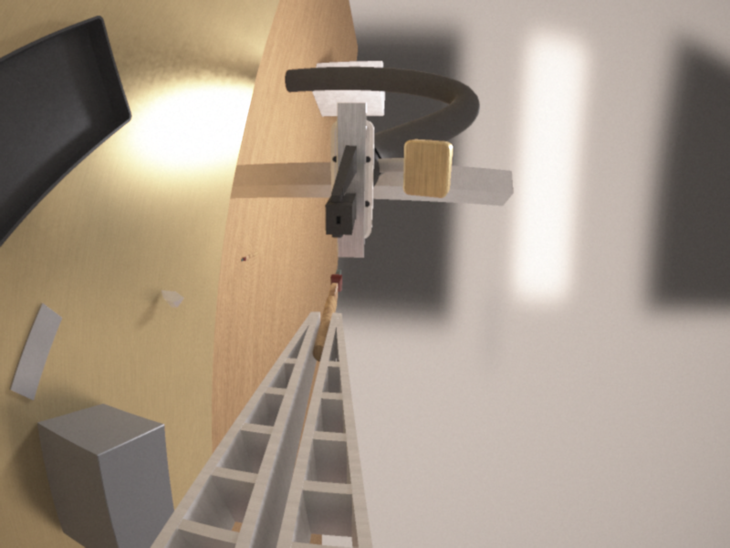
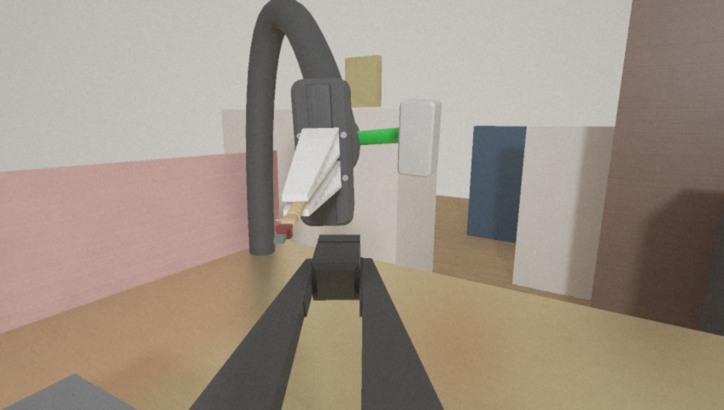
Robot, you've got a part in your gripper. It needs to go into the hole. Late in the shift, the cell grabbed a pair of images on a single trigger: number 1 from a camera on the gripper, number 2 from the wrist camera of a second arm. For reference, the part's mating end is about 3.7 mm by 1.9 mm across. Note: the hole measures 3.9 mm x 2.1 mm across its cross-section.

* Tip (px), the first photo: [338, 272]
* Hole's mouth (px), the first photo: [338, 220]
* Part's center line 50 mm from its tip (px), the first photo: [324, 333]
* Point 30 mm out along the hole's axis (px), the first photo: [330, 241]
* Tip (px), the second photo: [278, 241]
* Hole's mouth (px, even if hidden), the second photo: [340, 250]
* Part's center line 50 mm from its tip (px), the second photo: [300, 202]
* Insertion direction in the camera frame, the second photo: [-0.01, 0.29, -0.96]
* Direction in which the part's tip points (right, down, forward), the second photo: [-0.01, 0.30, -0.95]
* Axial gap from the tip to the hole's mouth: 7.4 mm
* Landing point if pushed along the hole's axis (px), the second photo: [274, 249]
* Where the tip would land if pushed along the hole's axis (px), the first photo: [340, 266]

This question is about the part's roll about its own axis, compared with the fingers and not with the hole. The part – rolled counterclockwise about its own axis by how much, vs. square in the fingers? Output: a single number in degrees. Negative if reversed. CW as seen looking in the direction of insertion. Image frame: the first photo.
0.0

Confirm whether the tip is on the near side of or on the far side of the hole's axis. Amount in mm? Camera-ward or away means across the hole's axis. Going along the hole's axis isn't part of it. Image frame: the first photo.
Far side, 21.9 mm

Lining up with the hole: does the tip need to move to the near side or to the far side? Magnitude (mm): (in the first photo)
Near side, 21.9 mm
